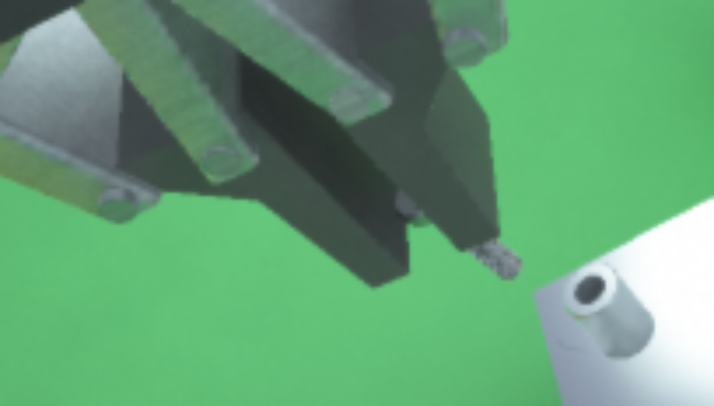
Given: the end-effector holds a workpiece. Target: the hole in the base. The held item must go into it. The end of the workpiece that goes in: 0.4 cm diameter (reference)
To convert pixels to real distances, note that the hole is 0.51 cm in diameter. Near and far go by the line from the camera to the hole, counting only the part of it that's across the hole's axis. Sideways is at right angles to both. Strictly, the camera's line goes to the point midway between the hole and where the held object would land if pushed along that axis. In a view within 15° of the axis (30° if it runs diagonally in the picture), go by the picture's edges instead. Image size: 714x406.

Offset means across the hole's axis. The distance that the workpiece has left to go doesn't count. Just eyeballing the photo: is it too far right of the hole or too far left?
It's too far left.
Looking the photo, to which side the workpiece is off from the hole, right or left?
Left
